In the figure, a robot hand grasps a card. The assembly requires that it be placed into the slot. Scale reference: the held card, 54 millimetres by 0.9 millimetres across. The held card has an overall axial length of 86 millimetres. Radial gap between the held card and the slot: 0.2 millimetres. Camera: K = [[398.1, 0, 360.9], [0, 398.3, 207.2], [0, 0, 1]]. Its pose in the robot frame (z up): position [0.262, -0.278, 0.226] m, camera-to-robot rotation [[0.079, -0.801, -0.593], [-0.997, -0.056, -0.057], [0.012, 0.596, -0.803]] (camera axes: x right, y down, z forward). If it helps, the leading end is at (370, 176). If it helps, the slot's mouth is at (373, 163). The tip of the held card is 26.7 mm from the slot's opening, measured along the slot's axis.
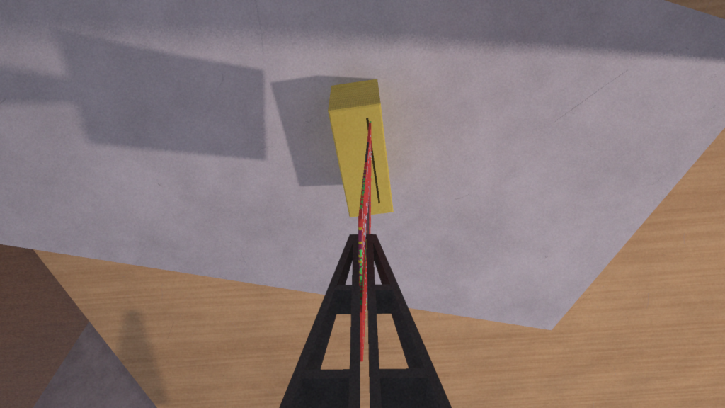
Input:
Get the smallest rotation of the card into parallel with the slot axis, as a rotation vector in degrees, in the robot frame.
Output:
[4, -7, 0]

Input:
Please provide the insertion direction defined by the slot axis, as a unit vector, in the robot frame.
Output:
[0.00, 0.00, -1.00]

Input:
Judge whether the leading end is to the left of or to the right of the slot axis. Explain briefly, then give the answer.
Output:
Leading end at (370, 176), slot at (373, 163)
Gap along the axis ≈ 26.7 mm
Pushed straight in, it lands at (368, 149)
Its miss has a component of 4.0 px to the left
Scale that way ≈ 1.85 px/mm
Offset = 4.0 / 1.85 = 2.2 mm
=> Left

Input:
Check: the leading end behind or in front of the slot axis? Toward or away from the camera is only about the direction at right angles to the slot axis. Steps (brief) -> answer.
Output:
Leading end at (370, 176), slot at (373, 163)
Gap along the axis ≈ 26.7 mm
Pushed straight in, it lands at (368, 149)
Its miss has a component of 14.6 px toward the viewer
Scale that way ≈ 1.63 px/mm
Offset = 14.6 / 1.63 = 9.0 mm
=> In front

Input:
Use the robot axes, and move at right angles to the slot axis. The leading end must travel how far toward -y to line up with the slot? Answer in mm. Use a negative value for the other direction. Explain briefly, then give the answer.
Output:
Move to the right ≈ 2.1 mm, along [0.15, -0.99, 0.00]
Move away from the viewer ≈ 9.0 mm, along [-0.99, -0.15, 0.00]
y: 2.1 × -0.99 + 9.0 × -0.15 = -3.4 mm
=> +3.4

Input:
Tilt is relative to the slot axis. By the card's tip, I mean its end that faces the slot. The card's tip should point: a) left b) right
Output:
a

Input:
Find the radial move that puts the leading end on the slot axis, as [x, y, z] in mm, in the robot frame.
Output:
[-8.5, -3.5, 0.0]

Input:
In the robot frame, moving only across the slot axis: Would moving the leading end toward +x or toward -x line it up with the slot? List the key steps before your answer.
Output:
Move to the right ≈ 2.1 mm, along [0.15, -0.99, 0.00]
Move away from the viewer ≈ 9.0 mm, along [-0.99, -0.15, 0.00]
x: 2.1 × 0.15 + 9.0 × -0.99 = -8.6 mm
=> -x

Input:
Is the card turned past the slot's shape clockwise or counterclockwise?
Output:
clockwise

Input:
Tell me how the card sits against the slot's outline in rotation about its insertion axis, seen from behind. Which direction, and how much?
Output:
Clockwise, 7 degrees

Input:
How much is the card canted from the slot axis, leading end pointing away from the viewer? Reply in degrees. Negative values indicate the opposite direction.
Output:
+8

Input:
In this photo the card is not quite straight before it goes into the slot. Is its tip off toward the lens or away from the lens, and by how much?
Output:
Away from the lens, 8°
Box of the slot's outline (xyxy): [366, 119, 380, 202]
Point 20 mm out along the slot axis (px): (375, 183)
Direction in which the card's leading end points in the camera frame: [0.05, -0.49, 0.87]
